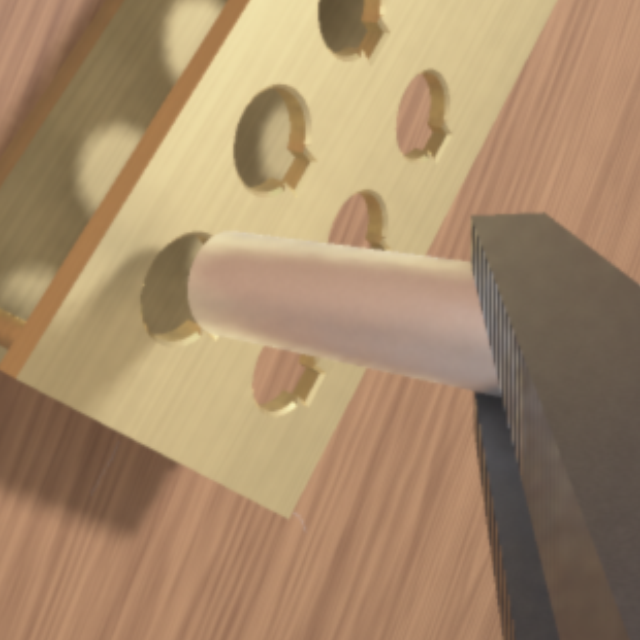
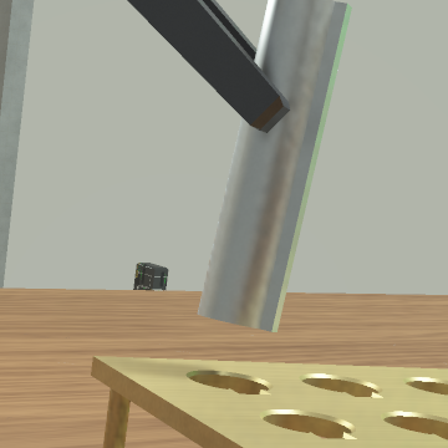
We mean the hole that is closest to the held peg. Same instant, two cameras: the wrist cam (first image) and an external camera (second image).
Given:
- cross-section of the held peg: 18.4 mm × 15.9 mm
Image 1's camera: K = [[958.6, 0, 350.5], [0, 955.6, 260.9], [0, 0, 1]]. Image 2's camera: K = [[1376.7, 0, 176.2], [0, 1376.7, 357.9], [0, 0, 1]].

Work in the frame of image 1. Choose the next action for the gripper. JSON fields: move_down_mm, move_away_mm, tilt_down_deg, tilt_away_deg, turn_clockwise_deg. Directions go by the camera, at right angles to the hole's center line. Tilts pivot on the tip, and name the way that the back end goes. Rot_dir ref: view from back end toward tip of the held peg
{"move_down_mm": 3.1, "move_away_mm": 5.8, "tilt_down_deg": 8, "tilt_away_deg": 2, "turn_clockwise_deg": 42}
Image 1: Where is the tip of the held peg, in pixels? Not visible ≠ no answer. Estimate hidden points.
(226, 283)
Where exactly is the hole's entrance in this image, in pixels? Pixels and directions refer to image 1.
(187, 289)
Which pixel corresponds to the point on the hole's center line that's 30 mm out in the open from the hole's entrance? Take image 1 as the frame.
(329, 346)
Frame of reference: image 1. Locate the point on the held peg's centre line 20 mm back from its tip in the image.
(331, 301)
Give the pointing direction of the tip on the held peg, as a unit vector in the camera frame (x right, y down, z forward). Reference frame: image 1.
[-0.81, -0.11, 0.58]
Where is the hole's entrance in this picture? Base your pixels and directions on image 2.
(229, 380)
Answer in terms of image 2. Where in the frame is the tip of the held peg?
(231, 321)
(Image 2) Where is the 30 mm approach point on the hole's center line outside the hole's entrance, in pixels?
(248, 248)
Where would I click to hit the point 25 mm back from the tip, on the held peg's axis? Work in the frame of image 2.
(256, 213)
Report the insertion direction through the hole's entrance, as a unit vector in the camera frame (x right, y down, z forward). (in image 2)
[-0.13, 0.97, 0.19]
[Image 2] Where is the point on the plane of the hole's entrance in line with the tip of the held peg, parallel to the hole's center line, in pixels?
(224, 374)
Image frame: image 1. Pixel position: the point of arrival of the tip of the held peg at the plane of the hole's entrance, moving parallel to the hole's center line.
(171, 262)
